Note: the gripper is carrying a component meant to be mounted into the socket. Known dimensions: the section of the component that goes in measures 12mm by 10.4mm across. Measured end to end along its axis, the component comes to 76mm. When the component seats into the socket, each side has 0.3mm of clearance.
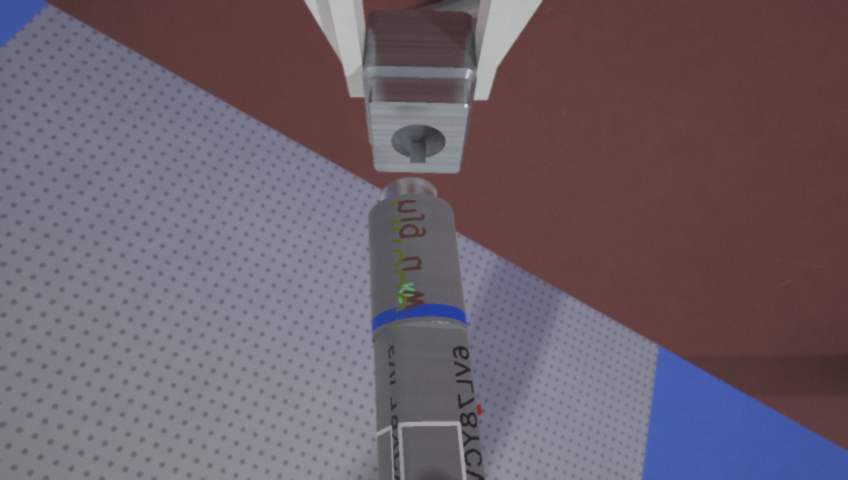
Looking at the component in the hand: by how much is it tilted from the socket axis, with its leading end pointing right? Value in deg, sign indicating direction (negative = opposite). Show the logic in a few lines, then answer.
Leading end at [408, 192]
30 mm back along its center line: [420, 346]
If it were straight, that would be at [405, 348]
The difference has a component of 15.4 px right
At about 6.13 px/mm, that's 15.4 / 6.13 = 2.5 mm
Its tail end leans asin(2.5 / 30) = 5° that way, so its leading end points left
Answer: -5
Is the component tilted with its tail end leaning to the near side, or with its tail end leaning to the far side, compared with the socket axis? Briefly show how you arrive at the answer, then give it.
If it were straight, the component would be seen about 58° from end-on
It's seen about 56° from end-on
Its tail end leans 58 - 56 = 2° to the near side, so its leading end points to the far side
Answer: near side
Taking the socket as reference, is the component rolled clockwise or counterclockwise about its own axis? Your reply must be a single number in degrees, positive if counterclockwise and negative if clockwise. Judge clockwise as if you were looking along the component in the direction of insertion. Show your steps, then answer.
Across its leading end, its midline runs from [384, 188] to [432, 196]
Matched to the socket, that would run from [383, 194] to [434, 191]
So it's rolled about 22° clockwise
Answer: -22
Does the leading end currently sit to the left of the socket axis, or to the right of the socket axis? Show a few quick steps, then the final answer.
Leading end at [408, 192], socket at [418, 142]
Gap along the axis ≈ 12.0 mm
Pushed straight in, it lands at [410, 141]
Its miss has a component of 8.4 px left
Scale that way ≈ 4.99 px/mm
Offset = 8.4 / 4.99 = 1.7 mm
Answer: left
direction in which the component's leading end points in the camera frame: [-0.08, -0.88, 0.47]
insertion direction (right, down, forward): [0.01, -0.89, 0.45]
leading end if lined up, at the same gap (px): [417, 192]
